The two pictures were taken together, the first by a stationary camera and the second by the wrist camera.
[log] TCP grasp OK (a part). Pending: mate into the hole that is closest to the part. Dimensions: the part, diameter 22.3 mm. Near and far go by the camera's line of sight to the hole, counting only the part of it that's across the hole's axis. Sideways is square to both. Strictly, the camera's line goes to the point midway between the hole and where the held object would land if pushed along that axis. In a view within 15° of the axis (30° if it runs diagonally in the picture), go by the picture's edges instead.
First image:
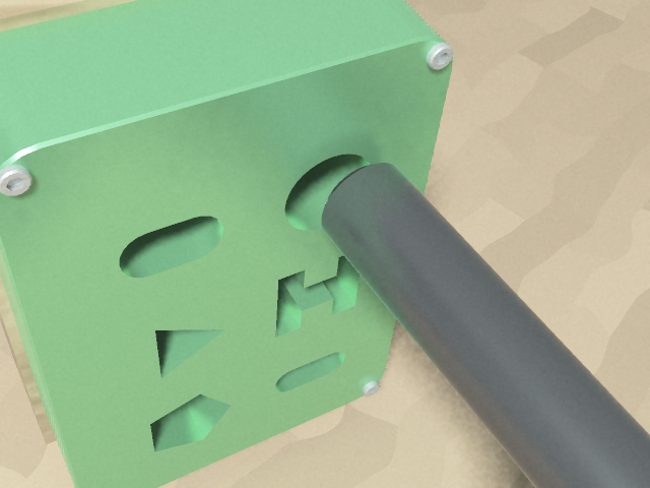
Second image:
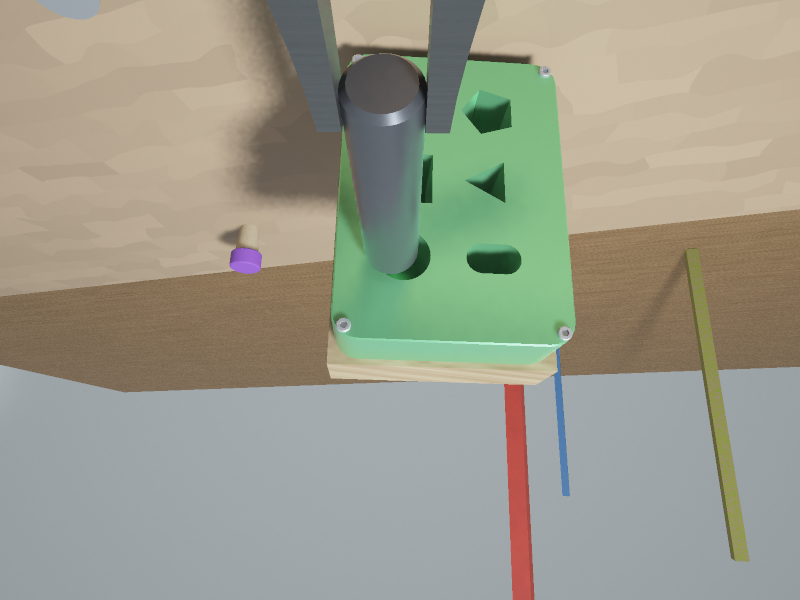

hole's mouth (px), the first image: x=329, y=193
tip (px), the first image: x=357, y=195
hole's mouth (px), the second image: x=403, y=254
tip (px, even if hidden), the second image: x=391, y=251
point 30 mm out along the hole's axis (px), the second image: x=409, y=222
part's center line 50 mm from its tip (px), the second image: x=387, y=189
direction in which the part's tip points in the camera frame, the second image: [0.01, 0.33, 0.95]
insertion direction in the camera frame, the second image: [-0.06, 0.32, 0.94]
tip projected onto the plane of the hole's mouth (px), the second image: x=390, y=254
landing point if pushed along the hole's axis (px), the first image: x=349, y=186

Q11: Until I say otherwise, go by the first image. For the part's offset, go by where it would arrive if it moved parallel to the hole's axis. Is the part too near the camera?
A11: No

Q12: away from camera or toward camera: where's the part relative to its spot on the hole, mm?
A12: away from camera, 2.5 mm

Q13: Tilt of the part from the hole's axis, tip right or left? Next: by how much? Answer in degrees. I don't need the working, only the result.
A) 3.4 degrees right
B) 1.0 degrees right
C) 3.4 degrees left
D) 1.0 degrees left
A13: C

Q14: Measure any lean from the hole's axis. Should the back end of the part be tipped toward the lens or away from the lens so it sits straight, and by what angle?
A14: Toward the lens, 2.1°

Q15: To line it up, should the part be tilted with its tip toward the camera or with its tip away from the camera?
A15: Tilt it 2.1° with its tip away from the camera.

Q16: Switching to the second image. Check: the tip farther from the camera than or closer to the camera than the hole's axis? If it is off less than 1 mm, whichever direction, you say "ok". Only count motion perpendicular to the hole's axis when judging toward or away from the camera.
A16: ok

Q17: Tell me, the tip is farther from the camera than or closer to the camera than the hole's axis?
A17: closer
